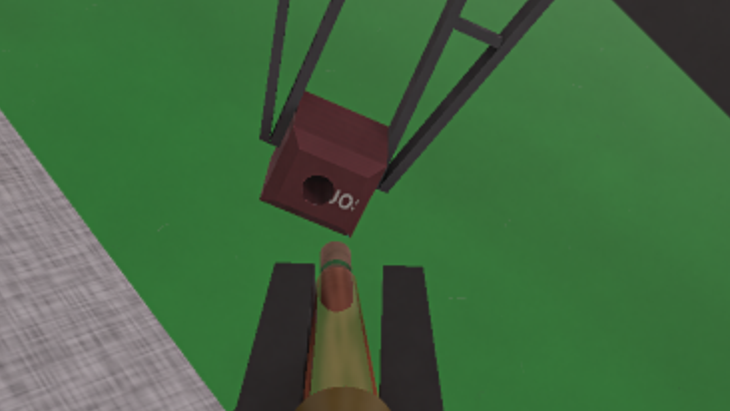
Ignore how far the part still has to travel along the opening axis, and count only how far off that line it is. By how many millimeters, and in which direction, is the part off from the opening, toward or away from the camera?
2.4 mm away from the camera
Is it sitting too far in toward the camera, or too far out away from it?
Too far out away from it
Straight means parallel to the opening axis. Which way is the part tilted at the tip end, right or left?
Left
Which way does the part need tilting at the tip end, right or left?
Right
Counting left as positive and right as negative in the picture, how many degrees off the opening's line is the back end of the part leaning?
-5°
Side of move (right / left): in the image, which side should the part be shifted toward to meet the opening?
Left
